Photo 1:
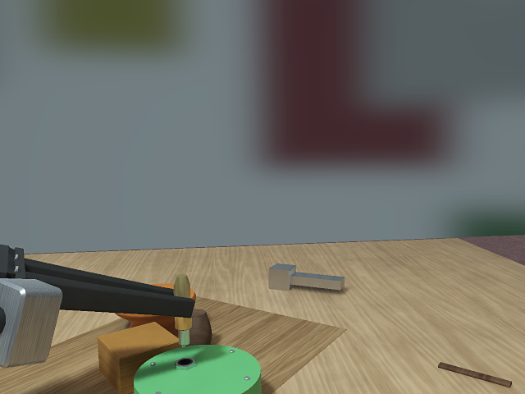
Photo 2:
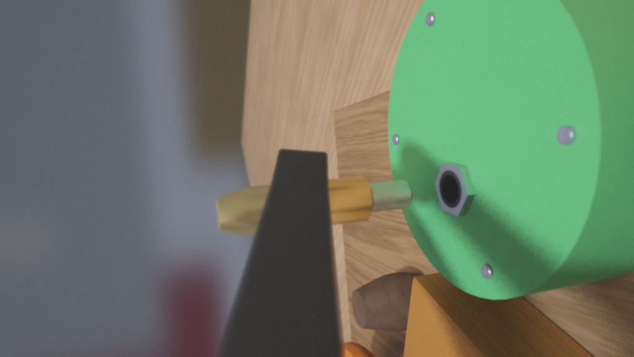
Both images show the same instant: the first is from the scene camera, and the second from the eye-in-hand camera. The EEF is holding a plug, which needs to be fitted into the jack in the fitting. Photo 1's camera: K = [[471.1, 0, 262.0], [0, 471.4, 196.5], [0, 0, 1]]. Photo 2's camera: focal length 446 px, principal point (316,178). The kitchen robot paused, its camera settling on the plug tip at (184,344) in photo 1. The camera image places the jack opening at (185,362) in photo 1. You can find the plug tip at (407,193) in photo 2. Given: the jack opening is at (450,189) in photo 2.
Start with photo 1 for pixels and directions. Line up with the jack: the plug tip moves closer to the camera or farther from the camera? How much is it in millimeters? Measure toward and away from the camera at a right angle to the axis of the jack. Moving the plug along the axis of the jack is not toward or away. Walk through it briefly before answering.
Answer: Photo 1: leading end at (184,344), jack at (185,362)
Photo 2: leading end at (407,193), jack at (450,189)
Let g be the gap along the axis, d the offset away from photo 1's camera, and s the offset to the right in photo 1
s ≈ 0.0 mm
In photo 1 it looks 12.6 mm out along the axis: 0.9 g + 0.43 d = 12.6
In photo 2 it looks -0.1 mm across the axis (down is positive): 0.61 d - 0.79 s = -0.1
Solving: g = 14.1 mm, d = -0.2 mm
So: farther, 0.2 mm
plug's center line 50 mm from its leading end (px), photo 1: (181,280)
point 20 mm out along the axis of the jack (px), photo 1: (184,336)
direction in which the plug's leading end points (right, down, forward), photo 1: [0.02, 0.99, 0.13]
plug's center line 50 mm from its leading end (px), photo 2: (233,212)
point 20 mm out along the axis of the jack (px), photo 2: (389,195)
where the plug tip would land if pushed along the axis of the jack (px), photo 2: (450,188)
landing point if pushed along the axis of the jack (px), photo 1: (185,362)
